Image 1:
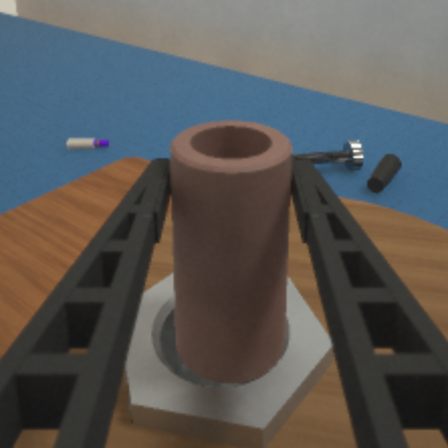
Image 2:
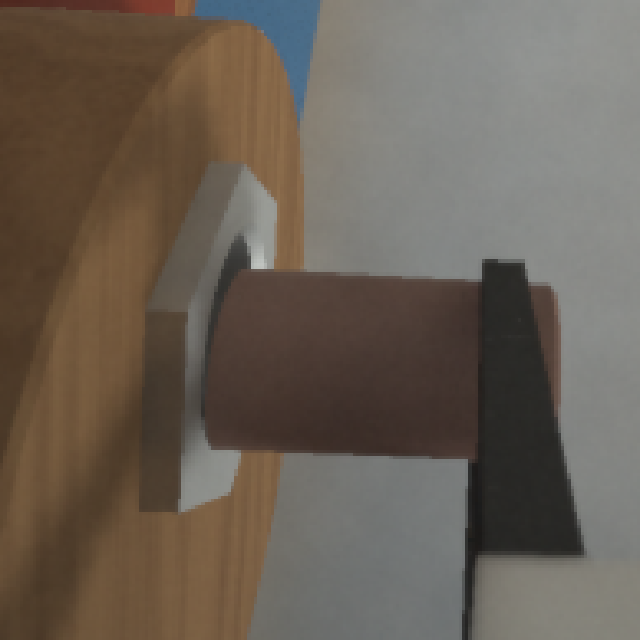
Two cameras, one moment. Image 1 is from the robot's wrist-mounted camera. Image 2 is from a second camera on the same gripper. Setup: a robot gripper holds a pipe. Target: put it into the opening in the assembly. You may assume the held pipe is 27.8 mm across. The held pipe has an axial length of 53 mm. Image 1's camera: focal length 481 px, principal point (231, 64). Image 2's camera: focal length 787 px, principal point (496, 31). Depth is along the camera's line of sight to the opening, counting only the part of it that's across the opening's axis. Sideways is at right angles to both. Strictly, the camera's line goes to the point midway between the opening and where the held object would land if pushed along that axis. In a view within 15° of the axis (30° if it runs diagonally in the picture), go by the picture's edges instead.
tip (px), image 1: (230, 335)
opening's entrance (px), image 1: (221, 326)
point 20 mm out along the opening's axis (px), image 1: (220, 259)
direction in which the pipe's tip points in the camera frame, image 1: [0.00, 0.97, 0.25]
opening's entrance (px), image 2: (237, 330)
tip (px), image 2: (233, 355)
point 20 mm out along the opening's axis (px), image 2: (356, 336)
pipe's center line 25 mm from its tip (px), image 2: (383, 362)
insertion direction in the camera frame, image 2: [-1.00, -0.06, -0.04]
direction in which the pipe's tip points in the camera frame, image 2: [-1.00, -0.06, -0.04]
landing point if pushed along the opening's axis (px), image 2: (231, 355)
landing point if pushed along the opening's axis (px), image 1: (230, 336)
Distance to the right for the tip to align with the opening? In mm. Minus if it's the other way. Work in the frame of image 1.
-2
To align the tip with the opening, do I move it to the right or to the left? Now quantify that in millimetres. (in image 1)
2 mm left
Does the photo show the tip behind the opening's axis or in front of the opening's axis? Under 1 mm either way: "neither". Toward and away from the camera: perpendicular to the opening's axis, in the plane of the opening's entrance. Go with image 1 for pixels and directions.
in front
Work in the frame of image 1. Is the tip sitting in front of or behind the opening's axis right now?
in front
